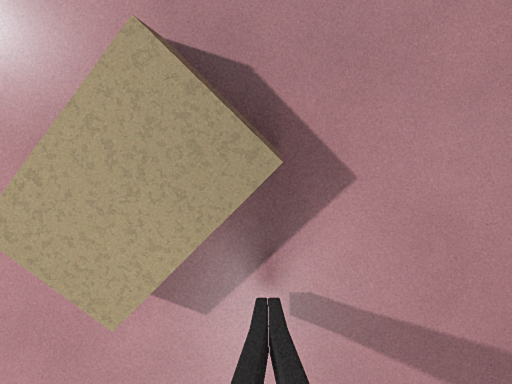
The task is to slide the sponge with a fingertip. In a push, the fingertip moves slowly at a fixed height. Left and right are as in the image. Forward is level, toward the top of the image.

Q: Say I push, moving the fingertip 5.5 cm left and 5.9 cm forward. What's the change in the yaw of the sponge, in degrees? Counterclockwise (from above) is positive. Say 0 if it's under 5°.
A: 0

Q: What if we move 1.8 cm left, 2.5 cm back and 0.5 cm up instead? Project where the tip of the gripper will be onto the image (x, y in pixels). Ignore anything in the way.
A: [226, 364]
